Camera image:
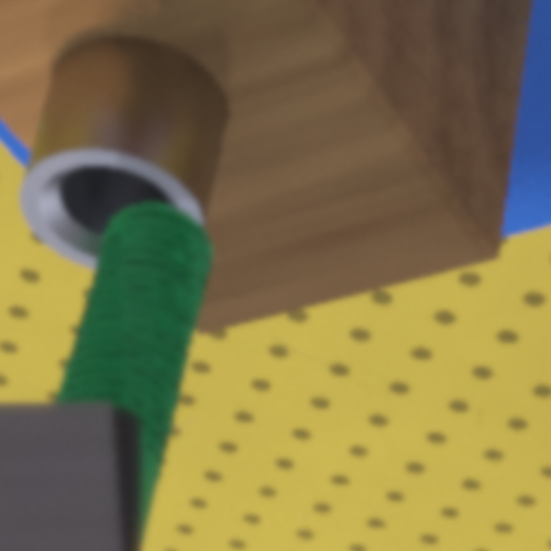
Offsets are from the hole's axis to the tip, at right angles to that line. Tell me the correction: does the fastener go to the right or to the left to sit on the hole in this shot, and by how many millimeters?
To the left, 4 millimeters
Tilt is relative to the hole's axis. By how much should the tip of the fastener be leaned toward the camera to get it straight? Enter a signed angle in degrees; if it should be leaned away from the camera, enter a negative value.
11°
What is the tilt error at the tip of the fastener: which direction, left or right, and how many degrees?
Right, 2°
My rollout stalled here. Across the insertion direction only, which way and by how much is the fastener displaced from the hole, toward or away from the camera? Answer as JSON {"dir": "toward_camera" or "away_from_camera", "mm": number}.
{"dir": "toward_camera", "mm": 4}
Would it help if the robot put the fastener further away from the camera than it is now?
Yes
